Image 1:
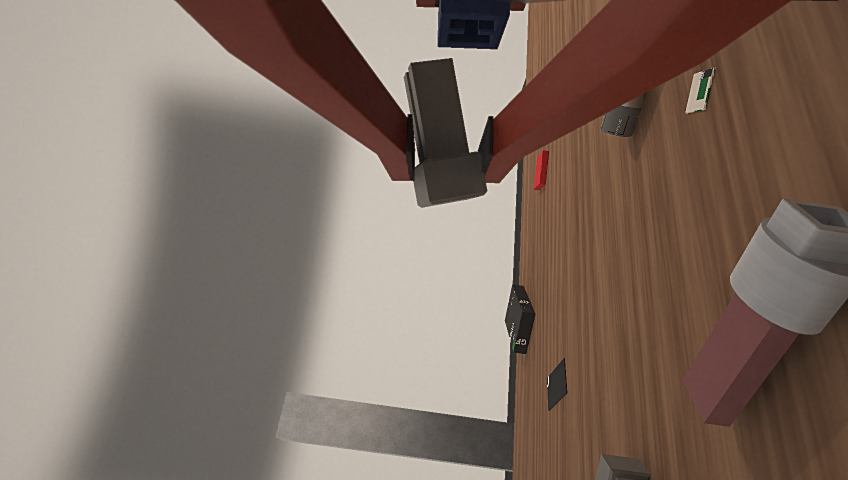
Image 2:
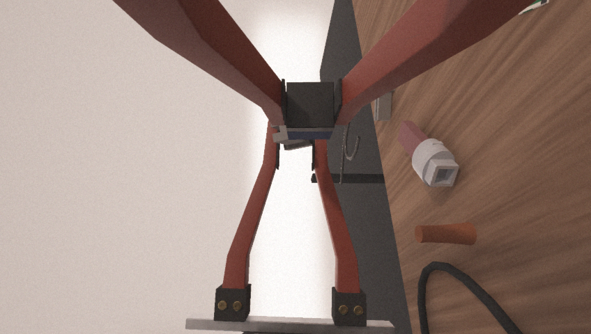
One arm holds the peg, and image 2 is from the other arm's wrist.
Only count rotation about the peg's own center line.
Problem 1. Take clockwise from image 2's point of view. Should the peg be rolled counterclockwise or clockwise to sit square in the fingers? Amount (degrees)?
clockwise, 13°

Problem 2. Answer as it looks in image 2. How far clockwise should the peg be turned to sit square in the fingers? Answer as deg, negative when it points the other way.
13

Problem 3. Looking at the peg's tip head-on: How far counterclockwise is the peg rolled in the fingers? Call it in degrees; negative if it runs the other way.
13
